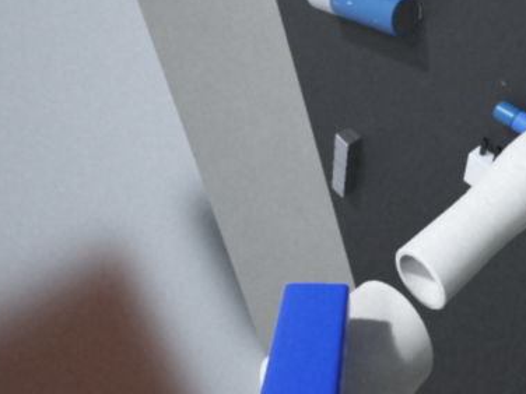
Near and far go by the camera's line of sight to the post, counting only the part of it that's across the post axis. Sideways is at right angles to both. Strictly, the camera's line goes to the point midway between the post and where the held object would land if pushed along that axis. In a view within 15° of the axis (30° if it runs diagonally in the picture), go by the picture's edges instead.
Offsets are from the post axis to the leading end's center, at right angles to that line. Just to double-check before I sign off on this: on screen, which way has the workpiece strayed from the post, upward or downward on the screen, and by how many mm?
Downward, 3.2 mm

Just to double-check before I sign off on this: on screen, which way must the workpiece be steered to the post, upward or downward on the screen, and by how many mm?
Upward, 3.2 mm

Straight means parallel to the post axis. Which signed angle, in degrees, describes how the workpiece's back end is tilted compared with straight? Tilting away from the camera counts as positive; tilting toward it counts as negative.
-13°

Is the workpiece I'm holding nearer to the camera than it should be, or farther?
It's farther than it should be.

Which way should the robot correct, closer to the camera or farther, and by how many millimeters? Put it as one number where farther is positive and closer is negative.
-6.9 mm
